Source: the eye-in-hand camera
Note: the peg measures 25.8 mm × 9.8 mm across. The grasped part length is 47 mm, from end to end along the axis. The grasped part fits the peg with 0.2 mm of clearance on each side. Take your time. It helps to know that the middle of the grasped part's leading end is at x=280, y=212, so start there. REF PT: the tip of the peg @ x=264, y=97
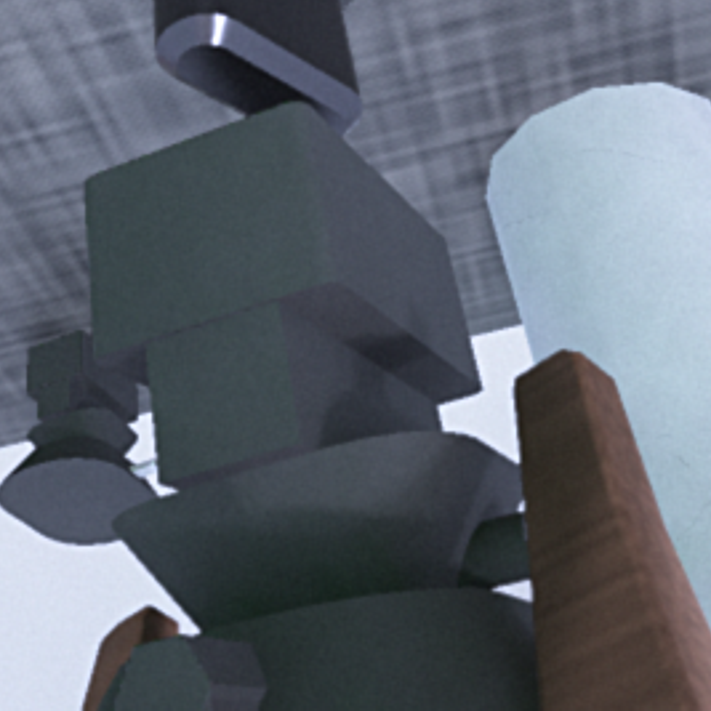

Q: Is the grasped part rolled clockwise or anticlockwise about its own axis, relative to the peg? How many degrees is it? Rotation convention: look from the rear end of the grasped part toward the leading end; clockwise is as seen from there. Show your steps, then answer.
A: Across its leading end, its midline runs from x=182, y=247 to x=384, y=176
Matched to the peg, that would run from x=204, y=256 to x=364, y=165
So it's rolled about 19° clockwise
=> 19° clockwise
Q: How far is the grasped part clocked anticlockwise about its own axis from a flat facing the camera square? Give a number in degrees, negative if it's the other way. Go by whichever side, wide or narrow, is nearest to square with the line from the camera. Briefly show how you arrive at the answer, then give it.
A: Across its leading end, its midline runs from x=182, y=247 to x=384, y=176
Square to the camera, that would run from x=169, y=232 to x=392, y=193
So it's rolled about 21° anticlockwise
=> 21
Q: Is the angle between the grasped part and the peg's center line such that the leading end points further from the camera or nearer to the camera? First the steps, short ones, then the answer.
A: If it were straight, the grasped part would be seen about 54° from end-on
It's seen about 65° from end-on
Its rear end leans 65 - 54 = 11° further from the camera, so its leading end points nearer to the camera
=> Nearer
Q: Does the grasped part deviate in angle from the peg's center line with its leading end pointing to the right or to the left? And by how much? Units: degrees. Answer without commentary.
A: 1° left
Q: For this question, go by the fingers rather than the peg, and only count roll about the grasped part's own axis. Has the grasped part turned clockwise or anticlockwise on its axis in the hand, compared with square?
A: Clockwise
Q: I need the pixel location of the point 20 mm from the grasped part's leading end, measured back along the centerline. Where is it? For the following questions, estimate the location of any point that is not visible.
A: x=317, y=434
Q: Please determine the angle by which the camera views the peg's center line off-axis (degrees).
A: 48
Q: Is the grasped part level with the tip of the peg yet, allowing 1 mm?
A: No
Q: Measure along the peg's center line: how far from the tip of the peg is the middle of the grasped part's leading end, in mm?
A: 14.3 mm
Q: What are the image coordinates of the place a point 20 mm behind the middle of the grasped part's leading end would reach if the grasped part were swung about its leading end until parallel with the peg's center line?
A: x=309, y=415
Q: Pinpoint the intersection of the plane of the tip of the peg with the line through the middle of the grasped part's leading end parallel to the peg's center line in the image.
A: x=264, y=97
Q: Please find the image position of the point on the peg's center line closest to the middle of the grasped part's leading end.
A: x=280, y=212
